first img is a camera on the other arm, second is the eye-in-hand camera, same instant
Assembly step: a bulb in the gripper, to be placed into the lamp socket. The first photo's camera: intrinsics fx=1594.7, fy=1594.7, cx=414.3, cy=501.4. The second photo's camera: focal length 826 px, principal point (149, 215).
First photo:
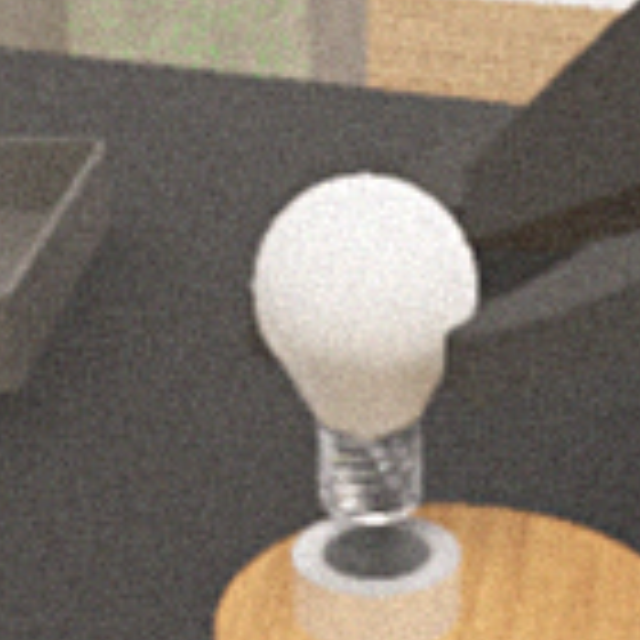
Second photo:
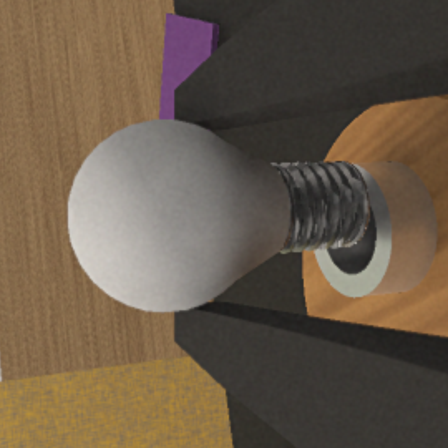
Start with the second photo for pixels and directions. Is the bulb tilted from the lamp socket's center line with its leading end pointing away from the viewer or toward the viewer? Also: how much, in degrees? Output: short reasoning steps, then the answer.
If it were straight, the bulb would be seen about 54° from end-on
It's seen about 57° from end-on
Its back end leans 57 - 54 = 3° away from the viewer, so its leading end points toward the viewer
Answer: Toward, 3 deg

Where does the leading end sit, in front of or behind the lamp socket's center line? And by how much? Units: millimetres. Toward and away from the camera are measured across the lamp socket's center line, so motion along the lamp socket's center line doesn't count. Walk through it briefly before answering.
The second photo: leading end at (346, 203), lamp socket at (348, 230)
The first photo: leading end at (370, 500), lamp socket at (376, 552)
Let g be the gap along the axis, d the offset away from the second photo's camera, and s the offset downward in the second photo
s ≈ -5.2 mm
In the second photo it looks -0.1 mm out along the axis: 0.81 g + 0.58 d + 0.01 s = -0.1
In the first photo it looks 8.5 mm out along the axis: 0.87 g - 0.43 d - 0.26 s = 8.5
Solving: g = 4.8 mm, d = -6.8 mm
Answer: In front, 6.8 mm
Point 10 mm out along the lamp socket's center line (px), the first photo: (376, 497)
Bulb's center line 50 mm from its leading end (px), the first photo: (362, 210)
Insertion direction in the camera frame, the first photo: [-0.01, 0.88, 0.47]
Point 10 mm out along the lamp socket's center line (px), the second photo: (305, 233)
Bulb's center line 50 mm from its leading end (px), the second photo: (94, 220)
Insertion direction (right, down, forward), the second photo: [0.92, -0.06, 0.38]
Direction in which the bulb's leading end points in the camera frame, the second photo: [0.94, -0.06, 0.34]
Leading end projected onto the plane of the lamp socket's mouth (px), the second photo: (367, 202)
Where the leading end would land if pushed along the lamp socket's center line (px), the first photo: (371, 526)
